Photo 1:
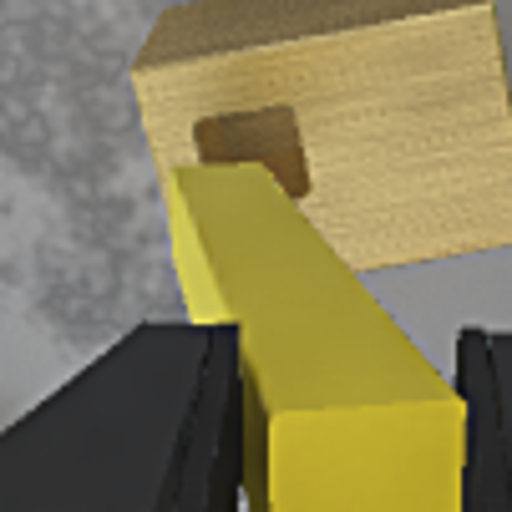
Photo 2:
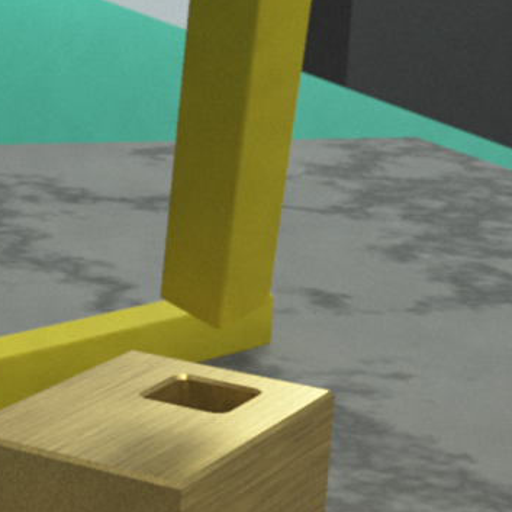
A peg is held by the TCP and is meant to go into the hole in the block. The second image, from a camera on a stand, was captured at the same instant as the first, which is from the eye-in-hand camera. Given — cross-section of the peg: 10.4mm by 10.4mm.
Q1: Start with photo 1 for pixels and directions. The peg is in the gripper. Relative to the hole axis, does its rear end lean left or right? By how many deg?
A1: 9.0° right

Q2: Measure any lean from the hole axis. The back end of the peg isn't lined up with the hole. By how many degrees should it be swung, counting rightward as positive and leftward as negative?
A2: -9.0°

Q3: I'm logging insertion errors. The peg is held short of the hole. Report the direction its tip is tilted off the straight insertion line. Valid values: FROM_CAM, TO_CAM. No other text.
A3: FROM_CAM

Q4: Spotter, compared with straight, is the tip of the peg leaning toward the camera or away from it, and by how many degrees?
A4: Away from the camera, 15.9°

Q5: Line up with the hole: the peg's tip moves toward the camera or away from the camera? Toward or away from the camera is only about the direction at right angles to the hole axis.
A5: Toward

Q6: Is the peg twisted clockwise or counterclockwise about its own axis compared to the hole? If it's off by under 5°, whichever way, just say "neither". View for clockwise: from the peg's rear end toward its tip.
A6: Clockwise

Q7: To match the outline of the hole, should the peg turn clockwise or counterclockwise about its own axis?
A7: Counterclockwise

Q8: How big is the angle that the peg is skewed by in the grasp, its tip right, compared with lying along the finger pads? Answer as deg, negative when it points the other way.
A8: -12.3

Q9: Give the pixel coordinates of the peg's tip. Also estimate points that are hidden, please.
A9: (218, 210)

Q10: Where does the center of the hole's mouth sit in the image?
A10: (254, 161)

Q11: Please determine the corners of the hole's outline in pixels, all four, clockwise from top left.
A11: (193, 123), (292, 106), (314, 197), (216, 213)

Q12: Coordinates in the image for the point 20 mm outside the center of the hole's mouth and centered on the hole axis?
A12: (237, 236)

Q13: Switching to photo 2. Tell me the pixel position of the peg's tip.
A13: (214, 298)

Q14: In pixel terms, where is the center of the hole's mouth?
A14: (200, 393)

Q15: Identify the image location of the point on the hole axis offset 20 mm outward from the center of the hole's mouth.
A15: (210, 241)

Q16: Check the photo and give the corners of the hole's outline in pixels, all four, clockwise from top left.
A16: (138, 395), (181, 373), (262, 390), (221, 413)

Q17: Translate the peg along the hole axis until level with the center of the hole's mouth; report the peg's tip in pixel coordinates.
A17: (208, 386)

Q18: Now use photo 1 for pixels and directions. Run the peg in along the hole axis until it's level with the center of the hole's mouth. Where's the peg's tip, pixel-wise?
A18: (229, 167)
